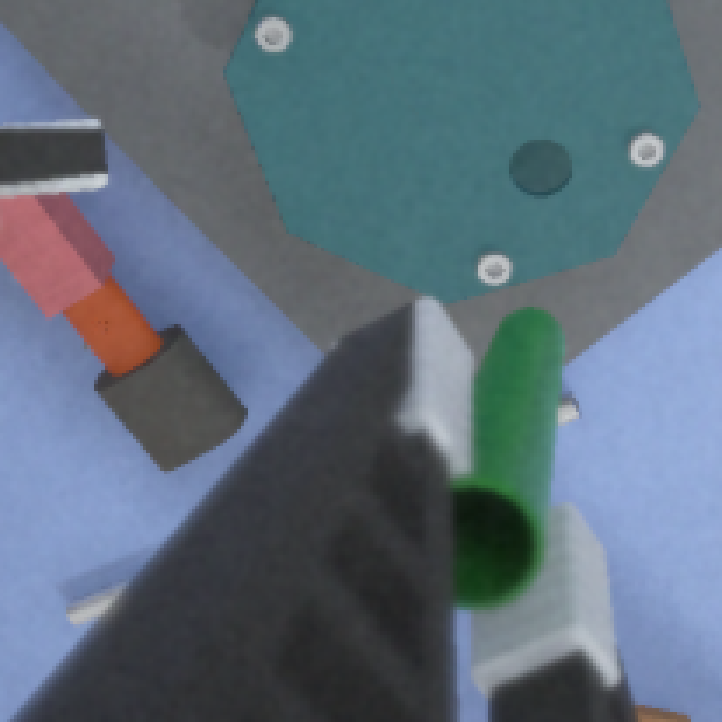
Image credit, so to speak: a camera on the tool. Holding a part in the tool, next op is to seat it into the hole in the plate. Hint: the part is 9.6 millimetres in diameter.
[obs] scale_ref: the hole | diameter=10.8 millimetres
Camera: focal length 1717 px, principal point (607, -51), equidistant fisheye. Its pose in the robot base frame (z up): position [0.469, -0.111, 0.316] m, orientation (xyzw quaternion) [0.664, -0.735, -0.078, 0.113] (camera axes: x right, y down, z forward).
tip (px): (529, 342)
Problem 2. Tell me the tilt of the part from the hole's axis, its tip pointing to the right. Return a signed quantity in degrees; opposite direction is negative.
2
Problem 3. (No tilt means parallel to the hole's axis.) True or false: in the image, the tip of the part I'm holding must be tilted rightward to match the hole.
False
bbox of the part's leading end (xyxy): [494, 307, 565, 377]
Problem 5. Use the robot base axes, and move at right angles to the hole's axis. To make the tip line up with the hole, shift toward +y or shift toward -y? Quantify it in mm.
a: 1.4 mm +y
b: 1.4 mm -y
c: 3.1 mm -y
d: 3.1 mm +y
c
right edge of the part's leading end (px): (565, 340)
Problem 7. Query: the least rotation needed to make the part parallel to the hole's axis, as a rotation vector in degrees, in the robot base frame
[1, -22, 0]
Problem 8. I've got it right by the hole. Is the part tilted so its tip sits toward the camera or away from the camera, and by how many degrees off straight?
Tip away from the camera, 22°
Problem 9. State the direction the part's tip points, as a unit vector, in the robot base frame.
[-0.37, -0.01, -0.93]
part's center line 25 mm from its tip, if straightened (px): (534, 438)
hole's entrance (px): (540, 168)
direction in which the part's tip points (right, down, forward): [-0.01, 0.11, 0.99]
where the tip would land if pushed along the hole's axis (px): (521, 161)
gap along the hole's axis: 64.8 mm
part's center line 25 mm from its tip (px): (523, 367)
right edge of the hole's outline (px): (572, 166)
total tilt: 22°
